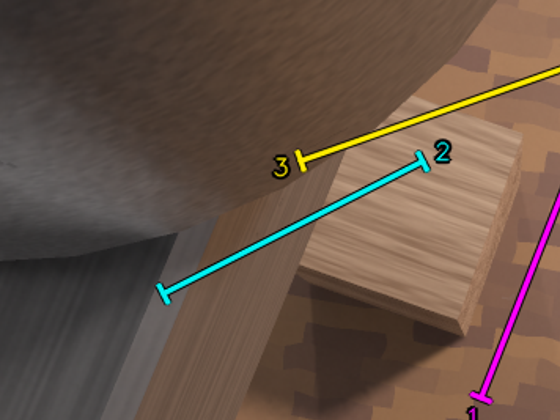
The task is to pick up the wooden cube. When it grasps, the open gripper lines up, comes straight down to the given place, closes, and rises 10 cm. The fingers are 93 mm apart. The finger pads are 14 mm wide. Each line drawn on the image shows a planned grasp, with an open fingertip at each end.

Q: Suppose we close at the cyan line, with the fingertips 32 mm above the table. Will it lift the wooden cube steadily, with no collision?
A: No.
